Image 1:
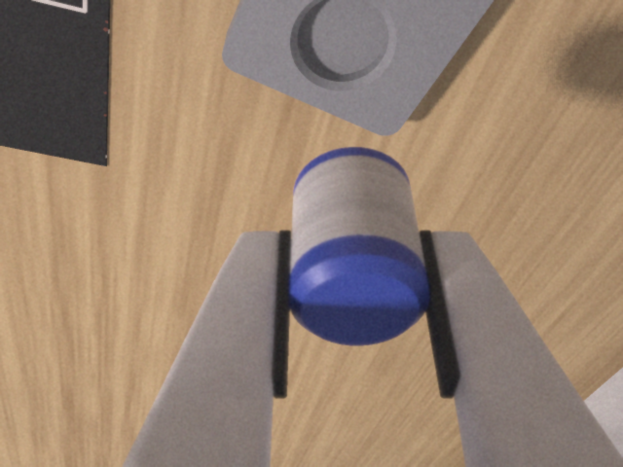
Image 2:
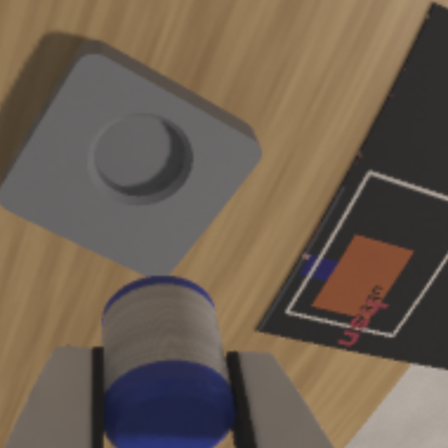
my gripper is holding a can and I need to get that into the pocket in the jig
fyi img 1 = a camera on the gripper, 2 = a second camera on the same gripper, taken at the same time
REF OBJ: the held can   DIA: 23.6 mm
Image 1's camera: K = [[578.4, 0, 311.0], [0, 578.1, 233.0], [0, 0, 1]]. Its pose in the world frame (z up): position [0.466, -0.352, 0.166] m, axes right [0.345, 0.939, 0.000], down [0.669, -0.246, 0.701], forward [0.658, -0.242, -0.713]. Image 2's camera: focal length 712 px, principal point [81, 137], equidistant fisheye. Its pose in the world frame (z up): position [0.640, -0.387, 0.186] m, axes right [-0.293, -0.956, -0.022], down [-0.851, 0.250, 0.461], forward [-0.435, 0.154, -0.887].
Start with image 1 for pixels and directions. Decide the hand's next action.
It's lined up and straight, so guide it straight in.
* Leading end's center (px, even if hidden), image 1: [351, 187]
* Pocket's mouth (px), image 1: [343, 44]
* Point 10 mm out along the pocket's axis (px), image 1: [344, 61]
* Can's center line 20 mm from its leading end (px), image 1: [356, 259]
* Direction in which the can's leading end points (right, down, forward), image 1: [0.01, -0.70, 0.71]
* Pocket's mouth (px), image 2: [140, 160]
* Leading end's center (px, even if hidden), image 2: [158, 313]
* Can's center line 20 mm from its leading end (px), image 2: [165, 382]
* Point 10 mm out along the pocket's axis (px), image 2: [141, 179]
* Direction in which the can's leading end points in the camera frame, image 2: [0.02, -0.46, 0.89]
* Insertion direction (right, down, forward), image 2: [0.02, -0.46, 0.89]
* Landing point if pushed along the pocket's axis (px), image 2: [142, 162]
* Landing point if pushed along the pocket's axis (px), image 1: [340, 42]
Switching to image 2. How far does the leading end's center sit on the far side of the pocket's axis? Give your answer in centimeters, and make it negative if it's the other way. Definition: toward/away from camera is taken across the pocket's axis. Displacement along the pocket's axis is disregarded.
0.1
